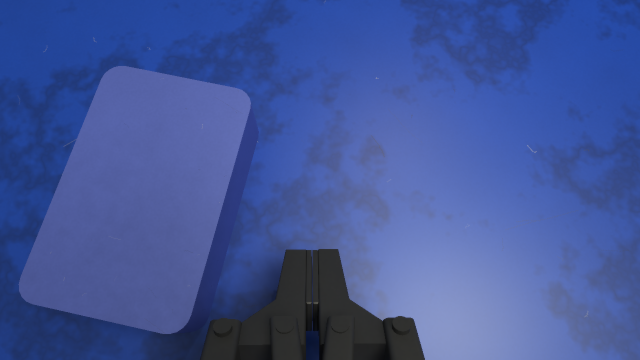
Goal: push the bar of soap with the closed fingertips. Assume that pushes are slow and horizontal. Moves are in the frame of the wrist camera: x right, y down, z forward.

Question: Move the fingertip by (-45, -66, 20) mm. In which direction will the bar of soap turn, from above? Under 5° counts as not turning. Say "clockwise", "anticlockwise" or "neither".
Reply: anticlockwise

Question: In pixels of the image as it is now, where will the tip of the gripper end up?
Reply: (185, 65)

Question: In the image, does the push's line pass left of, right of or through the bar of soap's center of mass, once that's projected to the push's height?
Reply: Right of it
